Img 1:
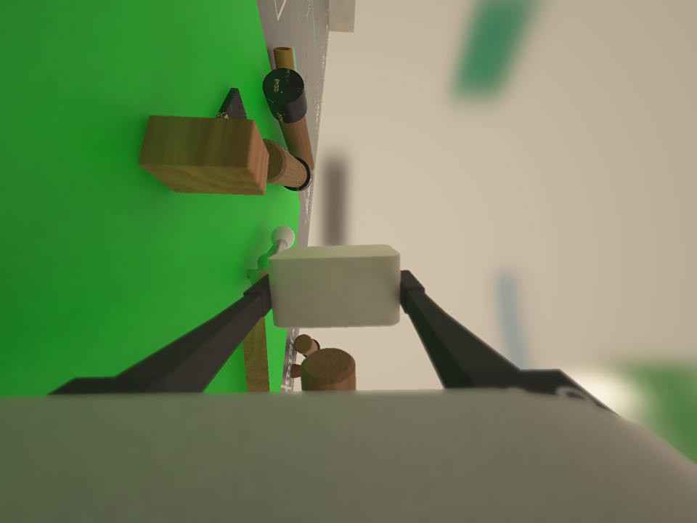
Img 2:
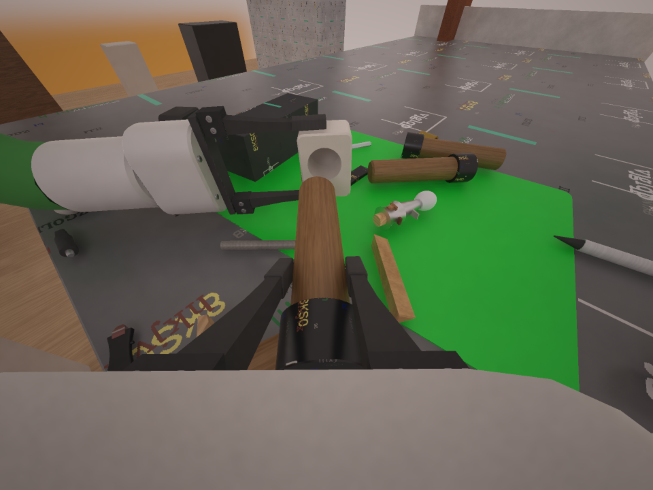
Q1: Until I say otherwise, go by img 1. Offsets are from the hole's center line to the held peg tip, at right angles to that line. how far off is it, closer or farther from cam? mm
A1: closer, 5.3 mm
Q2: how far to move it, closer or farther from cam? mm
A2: farther, 5.3 mm
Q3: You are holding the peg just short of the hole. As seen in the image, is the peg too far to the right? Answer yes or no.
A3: No
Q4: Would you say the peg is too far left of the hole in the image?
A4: Yes
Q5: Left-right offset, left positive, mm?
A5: 10.2 mm
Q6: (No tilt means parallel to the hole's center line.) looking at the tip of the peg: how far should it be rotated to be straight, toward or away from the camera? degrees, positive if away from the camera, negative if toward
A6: +3°
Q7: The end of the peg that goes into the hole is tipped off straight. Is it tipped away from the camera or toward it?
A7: toward
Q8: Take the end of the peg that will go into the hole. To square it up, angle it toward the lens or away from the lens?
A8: Away from the lens
